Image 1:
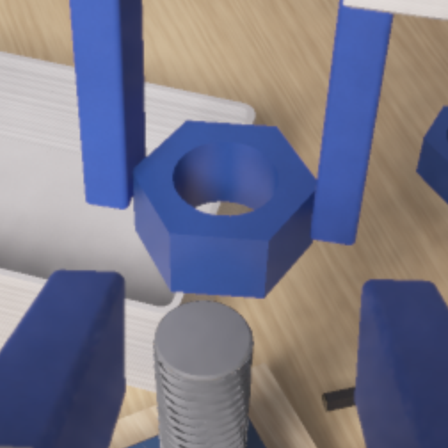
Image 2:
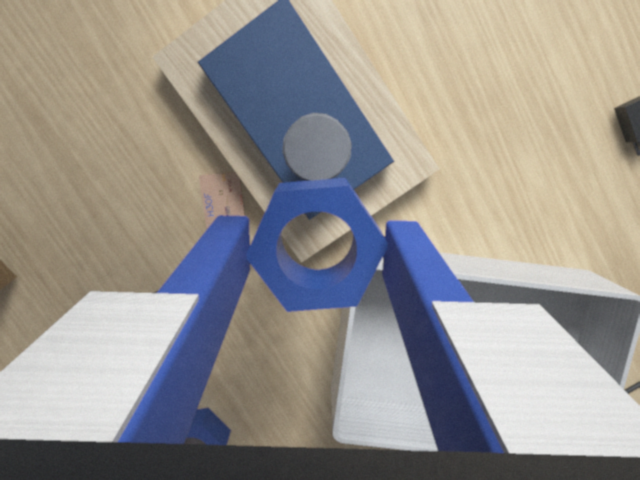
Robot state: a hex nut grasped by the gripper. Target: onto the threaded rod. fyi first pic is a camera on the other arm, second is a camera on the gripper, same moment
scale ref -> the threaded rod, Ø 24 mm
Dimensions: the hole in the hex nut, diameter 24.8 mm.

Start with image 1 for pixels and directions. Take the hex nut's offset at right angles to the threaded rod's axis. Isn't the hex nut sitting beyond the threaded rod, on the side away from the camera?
Yes
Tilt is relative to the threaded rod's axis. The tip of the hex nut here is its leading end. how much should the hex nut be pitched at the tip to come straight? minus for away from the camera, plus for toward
-2°
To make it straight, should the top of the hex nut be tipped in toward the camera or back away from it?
It should be tipped 2 degrees in toward the camera.
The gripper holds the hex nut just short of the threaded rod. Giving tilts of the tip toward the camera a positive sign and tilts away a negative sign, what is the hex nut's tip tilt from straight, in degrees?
+2°
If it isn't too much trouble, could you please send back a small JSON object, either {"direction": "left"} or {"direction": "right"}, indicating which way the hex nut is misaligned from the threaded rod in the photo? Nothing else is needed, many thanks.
{"direction": "right"}
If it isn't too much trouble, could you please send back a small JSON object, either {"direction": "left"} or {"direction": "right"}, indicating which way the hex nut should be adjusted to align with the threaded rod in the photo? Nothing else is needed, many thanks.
{"direction": "left"}
